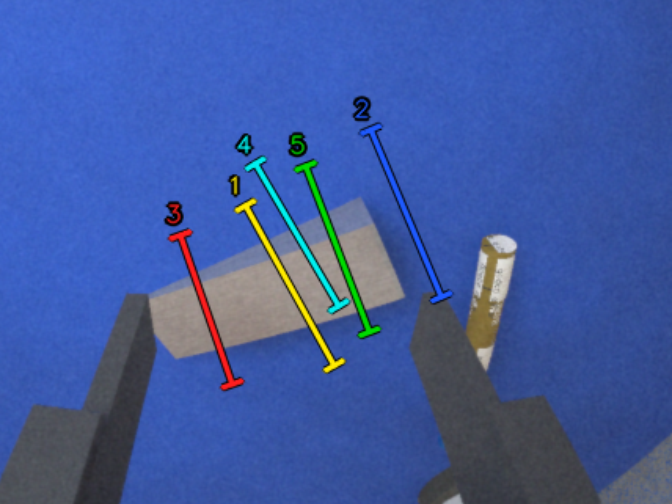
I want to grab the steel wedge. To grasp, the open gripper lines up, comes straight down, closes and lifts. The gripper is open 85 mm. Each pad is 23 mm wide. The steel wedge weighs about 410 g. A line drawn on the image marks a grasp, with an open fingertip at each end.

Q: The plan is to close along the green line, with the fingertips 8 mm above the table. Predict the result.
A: It's held firmly, and lifts cleanly.
